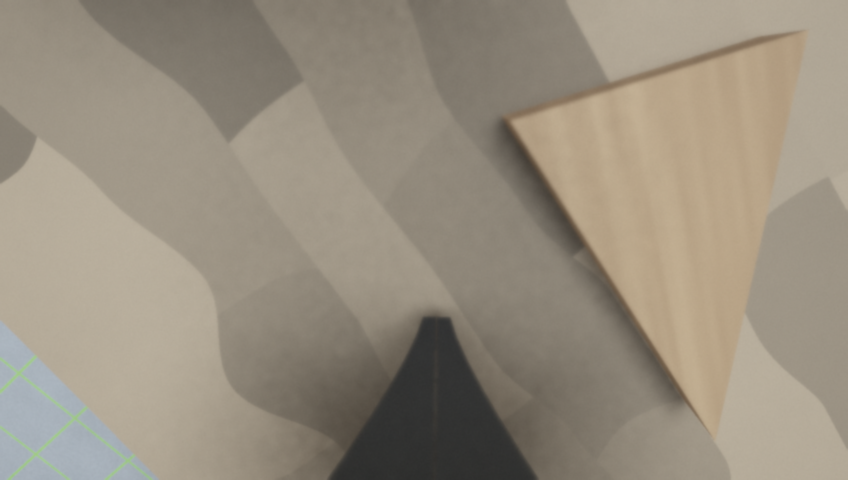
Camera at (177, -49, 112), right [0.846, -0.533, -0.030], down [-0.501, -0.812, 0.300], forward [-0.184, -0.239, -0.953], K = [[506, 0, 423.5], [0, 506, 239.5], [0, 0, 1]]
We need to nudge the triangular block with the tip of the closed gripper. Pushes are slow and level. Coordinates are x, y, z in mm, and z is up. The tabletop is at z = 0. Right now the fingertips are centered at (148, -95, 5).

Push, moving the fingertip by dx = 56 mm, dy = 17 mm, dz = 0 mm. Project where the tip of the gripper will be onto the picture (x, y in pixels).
(624, 134)

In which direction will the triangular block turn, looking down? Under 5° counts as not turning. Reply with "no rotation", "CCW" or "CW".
CW

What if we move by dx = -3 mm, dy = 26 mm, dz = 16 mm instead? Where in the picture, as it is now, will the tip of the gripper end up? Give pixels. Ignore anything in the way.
(349, 268)

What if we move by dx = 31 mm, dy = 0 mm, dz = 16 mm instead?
(575, 288)
